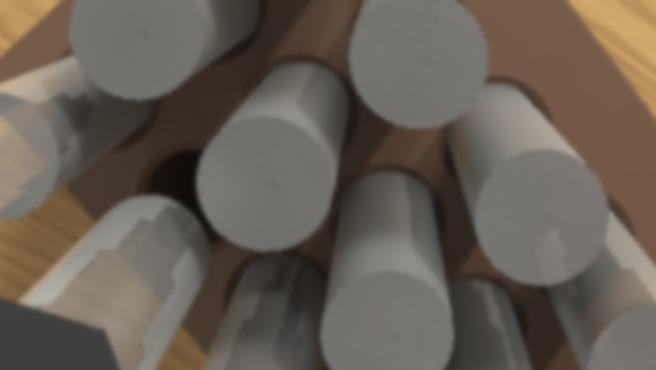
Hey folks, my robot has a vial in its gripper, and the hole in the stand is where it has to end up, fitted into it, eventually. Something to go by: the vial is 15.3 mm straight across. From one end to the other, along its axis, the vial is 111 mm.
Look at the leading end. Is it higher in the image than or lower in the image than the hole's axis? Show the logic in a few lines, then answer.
Leading end at [151, 252], hole at [193, 199]
Gap along the axis ≈ 43.2 mm
Pushed straight in, it lands at [198, 189]
Its miss has a component of 10.7 px up in the image
Scale that way ≈ 6.08 px/mm
Offset = 10.7 / 6.08 = 1.8 mm
Answer: Higher
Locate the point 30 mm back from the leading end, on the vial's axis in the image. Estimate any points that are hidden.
[102, 317]
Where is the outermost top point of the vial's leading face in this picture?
[153, 200]
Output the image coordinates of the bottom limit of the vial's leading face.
[149, 303]
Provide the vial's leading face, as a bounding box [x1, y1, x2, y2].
[100, 200, 204, 303]
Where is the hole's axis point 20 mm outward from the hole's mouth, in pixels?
[174, 226]
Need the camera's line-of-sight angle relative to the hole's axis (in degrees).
14°
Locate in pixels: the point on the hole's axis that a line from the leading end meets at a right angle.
[145, 265]
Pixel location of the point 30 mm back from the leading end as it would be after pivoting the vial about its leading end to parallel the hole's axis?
[102, 317]
